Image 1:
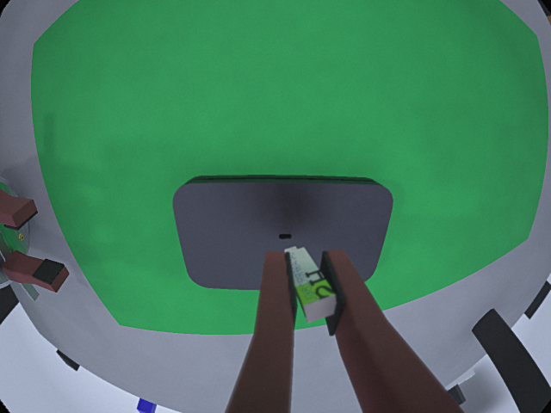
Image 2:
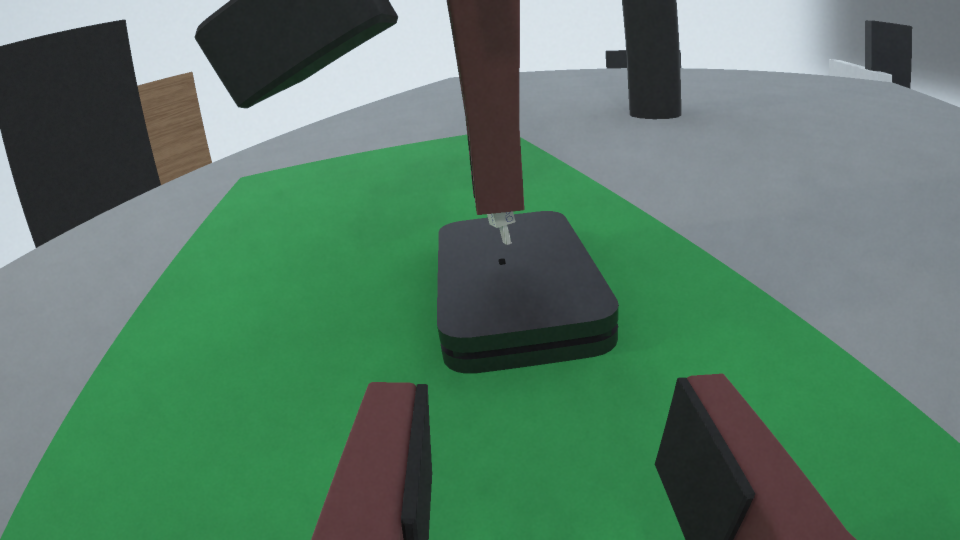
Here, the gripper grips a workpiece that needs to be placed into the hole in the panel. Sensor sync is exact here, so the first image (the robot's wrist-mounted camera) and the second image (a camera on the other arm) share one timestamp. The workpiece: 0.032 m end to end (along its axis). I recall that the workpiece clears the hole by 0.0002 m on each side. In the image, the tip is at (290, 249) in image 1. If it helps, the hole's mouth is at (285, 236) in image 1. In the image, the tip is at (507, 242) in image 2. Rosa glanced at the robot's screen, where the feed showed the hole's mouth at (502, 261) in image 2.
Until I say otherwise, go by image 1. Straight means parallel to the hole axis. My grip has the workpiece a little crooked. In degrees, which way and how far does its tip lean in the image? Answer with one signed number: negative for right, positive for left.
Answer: 8°

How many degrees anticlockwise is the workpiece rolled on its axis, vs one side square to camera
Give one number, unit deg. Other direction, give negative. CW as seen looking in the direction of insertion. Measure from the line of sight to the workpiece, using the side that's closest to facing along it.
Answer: -11

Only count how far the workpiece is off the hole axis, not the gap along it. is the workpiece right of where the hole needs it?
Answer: yes

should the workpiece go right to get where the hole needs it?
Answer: no

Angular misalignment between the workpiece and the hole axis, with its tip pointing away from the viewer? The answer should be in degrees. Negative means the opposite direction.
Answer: 6

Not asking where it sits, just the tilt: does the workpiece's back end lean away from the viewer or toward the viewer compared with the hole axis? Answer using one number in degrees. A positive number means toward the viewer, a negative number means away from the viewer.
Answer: 6

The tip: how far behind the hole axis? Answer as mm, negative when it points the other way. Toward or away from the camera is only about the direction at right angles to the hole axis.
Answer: 3

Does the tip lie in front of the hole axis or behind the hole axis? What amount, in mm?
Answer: behind, 3 mm

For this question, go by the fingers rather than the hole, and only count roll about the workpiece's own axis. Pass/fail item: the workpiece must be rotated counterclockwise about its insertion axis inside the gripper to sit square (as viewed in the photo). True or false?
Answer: False

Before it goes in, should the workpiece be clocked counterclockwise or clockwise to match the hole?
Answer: clockwise

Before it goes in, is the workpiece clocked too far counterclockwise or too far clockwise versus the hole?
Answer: counterclockwise
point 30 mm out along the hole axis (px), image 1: (293, 294)
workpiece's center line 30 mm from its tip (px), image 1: (318, 304)
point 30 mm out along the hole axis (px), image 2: (492, 171)
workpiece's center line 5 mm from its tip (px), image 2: (503, 228)
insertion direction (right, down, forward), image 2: [0.11, 0.90, 0.43]
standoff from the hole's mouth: 6 mm
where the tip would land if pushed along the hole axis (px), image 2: (508, 258)
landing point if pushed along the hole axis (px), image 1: (289, 241)
